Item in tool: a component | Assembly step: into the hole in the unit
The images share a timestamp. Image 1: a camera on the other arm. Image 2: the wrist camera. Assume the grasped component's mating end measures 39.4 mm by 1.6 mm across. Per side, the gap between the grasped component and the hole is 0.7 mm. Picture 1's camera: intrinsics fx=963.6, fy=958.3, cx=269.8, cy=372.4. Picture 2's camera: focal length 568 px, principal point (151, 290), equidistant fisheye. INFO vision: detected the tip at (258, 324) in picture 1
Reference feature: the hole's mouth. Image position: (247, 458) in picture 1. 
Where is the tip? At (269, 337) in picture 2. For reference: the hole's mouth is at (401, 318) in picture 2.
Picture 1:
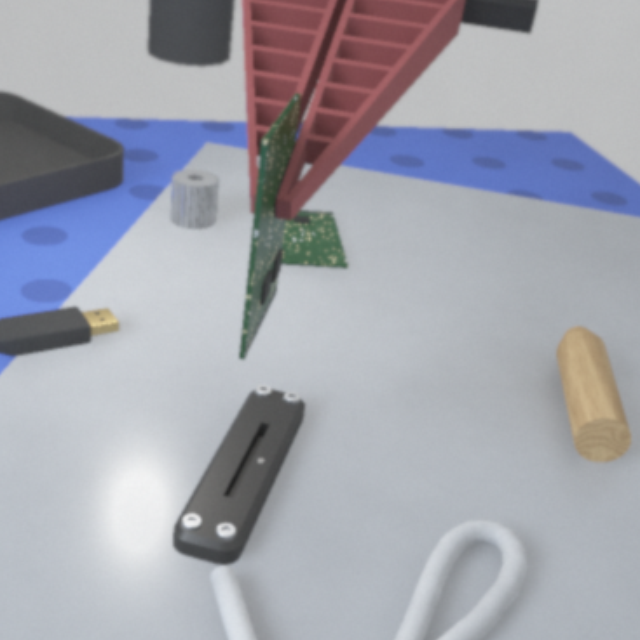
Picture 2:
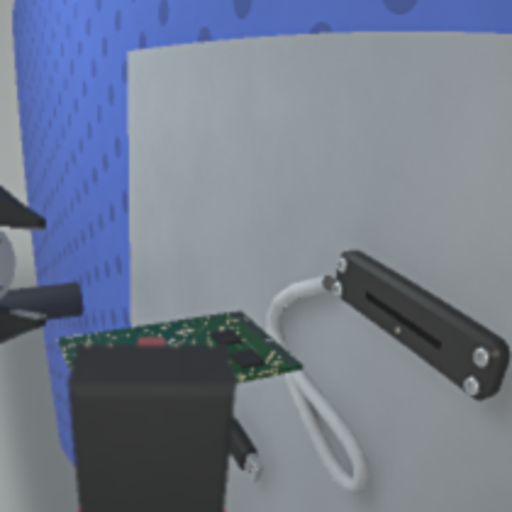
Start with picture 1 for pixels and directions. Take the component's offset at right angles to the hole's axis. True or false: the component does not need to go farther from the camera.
False
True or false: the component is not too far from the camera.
True
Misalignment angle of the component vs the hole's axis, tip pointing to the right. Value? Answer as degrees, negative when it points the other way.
0
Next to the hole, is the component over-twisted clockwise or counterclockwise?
counterclockwise
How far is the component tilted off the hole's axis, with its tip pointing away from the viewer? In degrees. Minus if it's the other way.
1
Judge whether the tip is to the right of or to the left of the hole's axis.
left
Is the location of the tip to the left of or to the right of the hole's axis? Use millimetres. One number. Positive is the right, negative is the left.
-1.0
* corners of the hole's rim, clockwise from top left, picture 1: (261, 422), (269, 424), (232, 498), (222, 495)
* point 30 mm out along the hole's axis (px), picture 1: (256, 379)
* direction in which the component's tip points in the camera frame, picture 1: [-0.10, 0.83, 0.55]
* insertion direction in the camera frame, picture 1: [-0.10, 0.84, 0.54]
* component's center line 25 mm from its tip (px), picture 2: (193, 350)
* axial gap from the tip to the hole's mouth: 51.2 mm
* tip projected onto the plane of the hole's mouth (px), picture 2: (393, 313)
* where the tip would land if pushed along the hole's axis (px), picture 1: (243, 465)
